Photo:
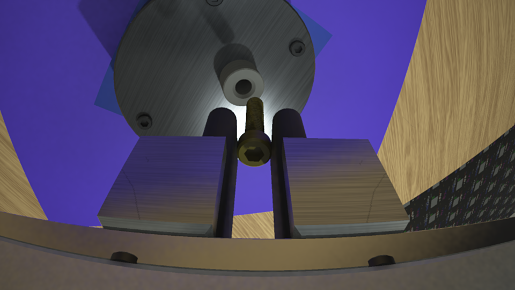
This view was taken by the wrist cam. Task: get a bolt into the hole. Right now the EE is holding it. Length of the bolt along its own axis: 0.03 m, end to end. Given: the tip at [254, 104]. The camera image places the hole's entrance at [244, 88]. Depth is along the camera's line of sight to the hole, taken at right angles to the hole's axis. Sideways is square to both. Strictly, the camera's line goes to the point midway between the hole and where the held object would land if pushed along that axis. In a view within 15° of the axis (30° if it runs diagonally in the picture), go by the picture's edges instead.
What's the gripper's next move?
Tilt the bolt's back end 11.7° to the right and 8.8° away from the viewer, pivoting on its tip. Move the bolt 0.9 mm to the left. Then push it straight in.

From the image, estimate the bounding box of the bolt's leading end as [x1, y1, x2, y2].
[246, 96, 263, 111]

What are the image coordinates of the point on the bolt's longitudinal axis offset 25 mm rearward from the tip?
[254, 144]

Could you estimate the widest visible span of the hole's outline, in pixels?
17 px

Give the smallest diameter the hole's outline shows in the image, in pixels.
15 px

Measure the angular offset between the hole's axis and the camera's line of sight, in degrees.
28.3°

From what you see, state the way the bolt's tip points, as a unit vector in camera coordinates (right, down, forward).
[0.00, -0.55, 0.83]

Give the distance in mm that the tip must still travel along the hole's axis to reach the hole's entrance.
13.3 mm

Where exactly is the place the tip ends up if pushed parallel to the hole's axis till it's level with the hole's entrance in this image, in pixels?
[246, 88]

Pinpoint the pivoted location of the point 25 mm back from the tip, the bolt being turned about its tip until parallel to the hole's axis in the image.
[276, 146]
